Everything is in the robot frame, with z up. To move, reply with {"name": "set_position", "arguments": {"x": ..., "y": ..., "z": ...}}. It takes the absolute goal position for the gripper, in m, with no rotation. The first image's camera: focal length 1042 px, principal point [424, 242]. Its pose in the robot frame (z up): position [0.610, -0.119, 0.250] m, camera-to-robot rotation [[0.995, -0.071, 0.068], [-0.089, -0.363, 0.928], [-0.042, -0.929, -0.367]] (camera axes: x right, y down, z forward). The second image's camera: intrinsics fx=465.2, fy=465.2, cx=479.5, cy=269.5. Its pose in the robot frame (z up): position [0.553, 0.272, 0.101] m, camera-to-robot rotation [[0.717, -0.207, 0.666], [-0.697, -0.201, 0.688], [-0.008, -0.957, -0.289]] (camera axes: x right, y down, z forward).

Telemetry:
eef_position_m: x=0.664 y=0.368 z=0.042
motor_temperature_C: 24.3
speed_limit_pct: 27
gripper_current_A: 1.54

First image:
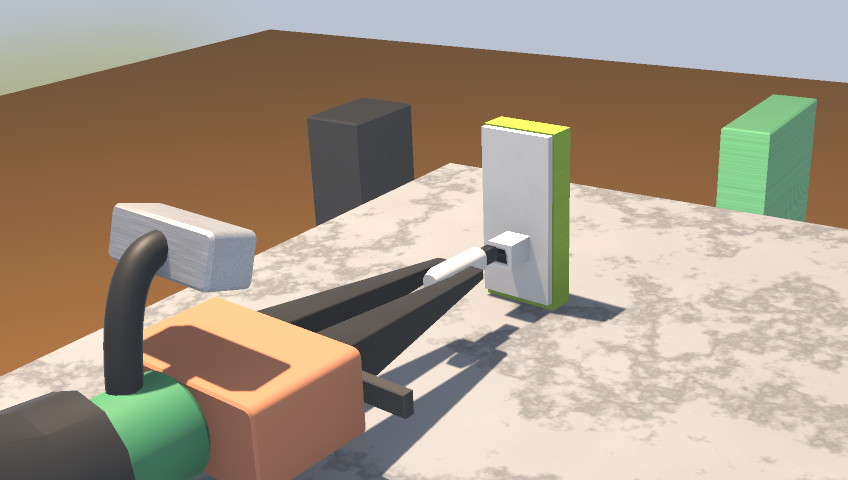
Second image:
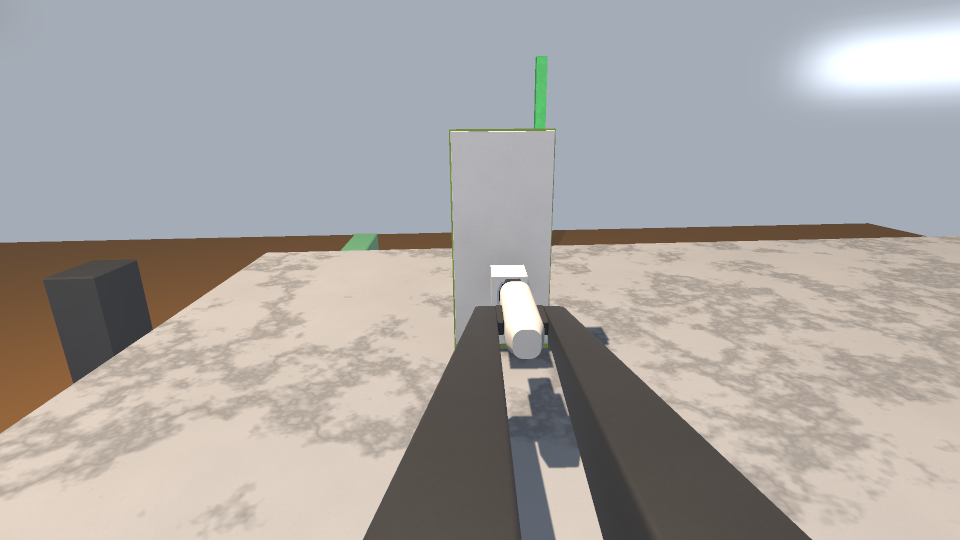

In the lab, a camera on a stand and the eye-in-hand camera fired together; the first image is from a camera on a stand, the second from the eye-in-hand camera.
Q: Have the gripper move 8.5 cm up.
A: {"name": "set_position", "arguments": {"x": 0.664, "y": 0.368, "z": 0.127}}

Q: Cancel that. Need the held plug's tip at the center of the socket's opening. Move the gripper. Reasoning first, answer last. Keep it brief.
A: Now at x=0.664 y=0.368 z=0.042
Move by x=0.005 y=0.007 z=-0.005
x: 0.664 + 0.005 = 0.669
y: 0.368 + 0.007 = 0.375
z: 0.042 - 0.005 = 0.037
Final answer: {"name": "set_position", "arguments": {"x": 0.669, "y": 0.375, "z": 0.037}}
